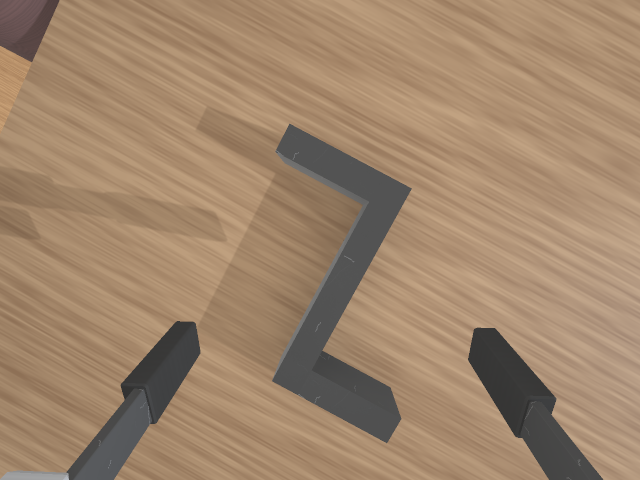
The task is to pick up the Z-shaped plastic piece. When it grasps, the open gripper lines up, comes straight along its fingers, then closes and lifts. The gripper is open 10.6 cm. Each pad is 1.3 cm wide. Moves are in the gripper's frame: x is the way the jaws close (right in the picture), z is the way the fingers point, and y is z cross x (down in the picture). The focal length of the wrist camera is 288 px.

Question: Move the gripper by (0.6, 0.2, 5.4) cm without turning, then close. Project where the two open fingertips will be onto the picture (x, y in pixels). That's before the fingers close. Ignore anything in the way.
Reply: (251, 281) and (437, 283)

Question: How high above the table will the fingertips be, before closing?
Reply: 1.7 cm

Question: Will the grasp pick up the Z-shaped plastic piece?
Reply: Yes.

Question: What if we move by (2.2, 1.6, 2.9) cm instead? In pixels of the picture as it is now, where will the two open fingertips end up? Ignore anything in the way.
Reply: (270, 328) and (483, 333)

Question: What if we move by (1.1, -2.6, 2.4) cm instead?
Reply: (239, 255) and (481, 258)
